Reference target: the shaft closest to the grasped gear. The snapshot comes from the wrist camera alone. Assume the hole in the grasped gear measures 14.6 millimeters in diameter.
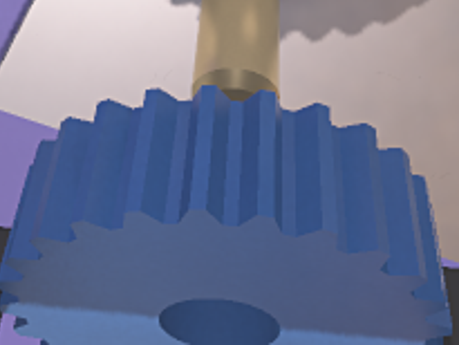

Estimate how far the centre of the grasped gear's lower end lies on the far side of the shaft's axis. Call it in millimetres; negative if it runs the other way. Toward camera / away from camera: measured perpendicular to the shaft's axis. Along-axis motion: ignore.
+0.3
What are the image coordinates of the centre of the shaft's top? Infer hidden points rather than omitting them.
(234, 107)
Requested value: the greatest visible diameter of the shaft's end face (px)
63
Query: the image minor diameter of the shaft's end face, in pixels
37
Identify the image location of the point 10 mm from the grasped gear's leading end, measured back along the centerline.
(221, 289)
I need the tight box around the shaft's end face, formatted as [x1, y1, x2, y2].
[202, 88, 265, 125]
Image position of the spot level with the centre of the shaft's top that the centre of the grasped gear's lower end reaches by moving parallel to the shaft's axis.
(232, 108)
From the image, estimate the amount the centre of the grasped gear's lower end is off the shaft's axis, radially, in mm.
0.5
